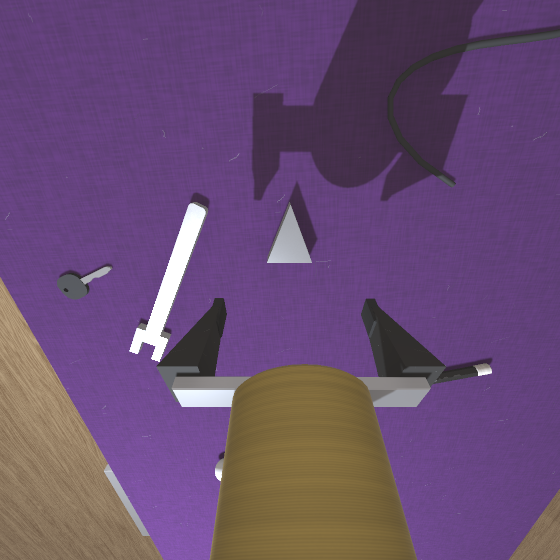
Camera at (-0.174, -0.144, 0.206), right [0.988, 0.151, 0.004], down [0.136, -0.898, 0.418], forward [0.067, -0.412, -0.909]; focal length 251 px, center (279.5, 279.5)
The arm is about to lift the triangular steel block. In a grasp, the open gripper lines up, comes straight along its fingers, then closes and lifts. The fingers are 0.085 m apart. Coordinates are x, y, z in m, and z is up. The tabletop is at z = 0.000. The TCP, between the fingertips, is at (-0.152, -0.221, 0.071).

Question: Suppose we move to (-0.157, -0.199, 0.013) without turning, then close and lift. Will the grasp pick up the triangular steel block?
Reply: Yes

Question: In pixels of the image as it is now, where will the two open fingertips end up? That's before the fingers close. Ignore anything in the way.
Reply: (235, 243) and (342, 244)

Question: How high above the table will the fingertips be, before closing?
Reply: 0.013 m

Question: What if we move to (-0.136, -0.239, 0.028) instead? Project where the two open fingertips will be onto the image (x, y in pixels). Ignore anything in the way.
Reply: (254, 301) and (358, 301)

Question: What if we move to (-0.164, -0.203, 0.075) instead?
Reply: (206, 280) and (354, 280)

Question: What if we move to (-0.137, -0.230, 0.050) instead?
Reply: (251, 304) and (370, 305)

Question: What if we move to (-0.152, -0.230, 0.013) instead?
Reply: (238, 279) and (339, 280)
